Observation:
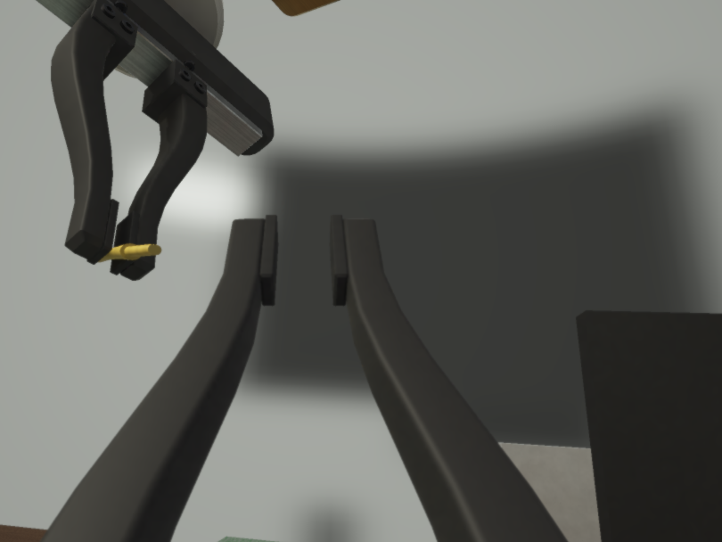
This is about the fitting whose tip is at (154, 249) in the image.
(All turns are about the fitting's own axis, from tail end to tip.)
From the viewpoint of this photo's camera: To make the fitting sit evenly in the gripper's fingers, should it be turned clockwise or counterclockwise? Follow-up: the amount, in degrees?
clockwise, 18°
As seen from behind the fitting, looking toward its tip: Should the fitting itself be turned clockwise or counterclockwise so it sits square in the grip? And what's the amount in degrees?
counterclockwise, 18°
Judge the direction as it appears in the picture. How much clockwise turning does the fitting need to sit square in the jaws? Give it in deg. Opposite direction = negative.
18
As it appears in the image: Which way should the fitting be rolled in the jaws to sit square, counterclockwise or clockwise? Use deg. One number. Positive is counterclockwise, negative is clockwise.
-18
